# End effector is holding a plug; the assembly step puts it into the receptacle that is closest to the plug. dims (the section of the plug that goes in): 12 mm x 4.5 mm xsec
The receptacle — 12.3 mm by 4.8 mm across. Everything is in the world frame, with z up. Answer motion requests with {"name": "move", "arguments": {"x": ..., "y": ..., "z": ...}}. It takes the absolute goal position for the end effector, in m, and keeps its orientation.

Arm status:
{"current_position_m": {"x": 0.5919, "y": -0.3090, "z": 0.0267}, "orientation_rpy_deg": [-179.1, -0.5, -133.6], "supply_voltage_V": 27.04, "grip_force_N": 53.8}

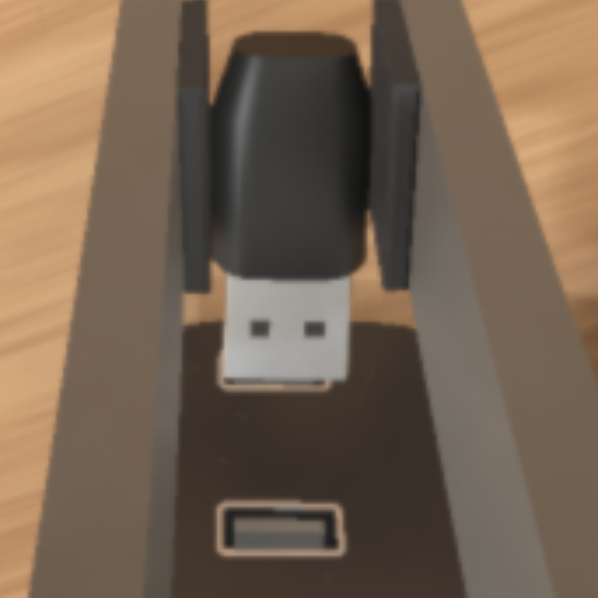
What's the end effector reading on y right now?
-0.3090 m

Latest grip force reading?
53.8 N

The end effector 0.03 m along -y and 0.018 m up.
{"name": "move", "arguments": {"x": 0.5919, "y": -0.3390, "z": 0.0447}}
